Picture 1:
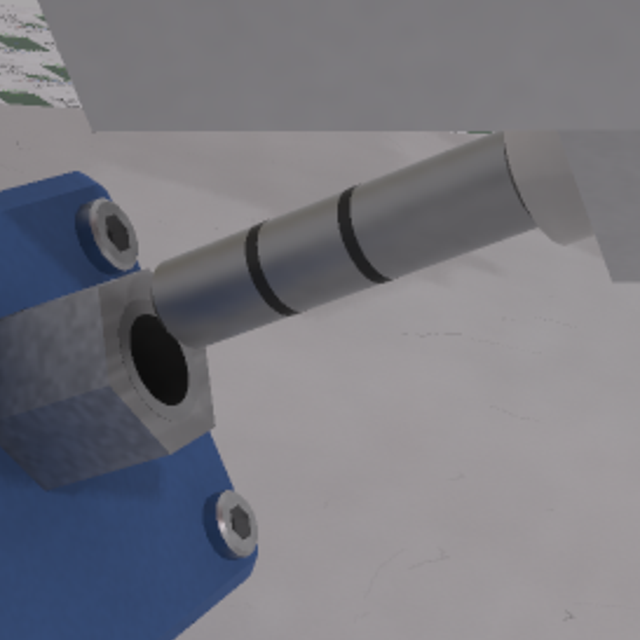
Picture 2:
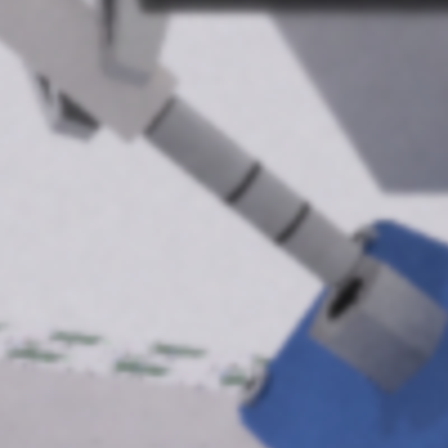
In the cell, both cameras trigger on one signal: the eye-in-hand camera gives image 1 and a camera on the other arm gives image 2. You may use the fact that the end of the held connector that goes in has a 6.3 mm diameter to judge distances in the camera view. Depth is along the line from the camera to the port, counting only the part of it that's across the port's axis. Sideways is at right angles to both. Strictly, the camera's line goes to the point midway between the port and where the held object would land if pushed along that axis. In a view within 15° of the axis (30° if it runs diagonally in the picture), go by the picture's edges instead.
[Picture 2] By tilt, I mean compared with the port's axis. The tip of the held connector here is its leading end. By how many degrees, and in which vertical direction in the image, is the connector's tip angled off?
2° down

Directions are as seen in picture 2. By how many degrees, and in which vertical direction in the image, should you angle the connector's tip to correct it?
2° up

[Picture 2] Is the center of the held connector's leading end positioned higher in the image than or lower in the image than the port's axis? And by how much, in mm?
Higher, 3.0 mm

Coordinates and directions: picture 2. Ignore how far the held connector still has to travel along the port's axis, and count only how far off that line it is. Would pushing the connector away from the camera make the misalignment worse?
No

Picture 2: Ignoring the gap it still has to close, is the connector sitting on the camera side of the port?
Yes
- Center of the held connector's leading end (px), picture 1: [173, 308]
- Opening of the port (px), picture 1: [159, 360]
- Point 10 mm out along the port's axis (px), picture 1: [280, 322]
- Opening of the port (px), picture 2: [345, 298]
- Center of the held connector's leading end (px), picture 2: [350, 271]
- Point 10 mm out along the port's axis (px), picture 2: [281, 251]
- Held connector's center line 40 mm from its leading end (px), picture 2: [83, 54]
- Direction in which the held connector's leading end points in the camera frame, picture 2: [0.74, 0.59, 0.32]
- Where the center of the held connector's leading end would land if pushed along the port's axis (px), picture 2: [362, 280]
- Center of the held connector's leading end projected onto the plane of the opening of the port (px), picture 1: [150, 316]

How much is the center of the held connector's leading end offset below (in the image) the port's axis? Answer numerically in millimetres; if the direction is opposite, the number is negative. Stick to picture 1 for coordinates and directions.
-3.0

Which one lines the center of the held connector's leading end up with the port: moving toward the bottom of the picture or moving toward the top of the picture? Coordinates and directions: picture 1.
Down
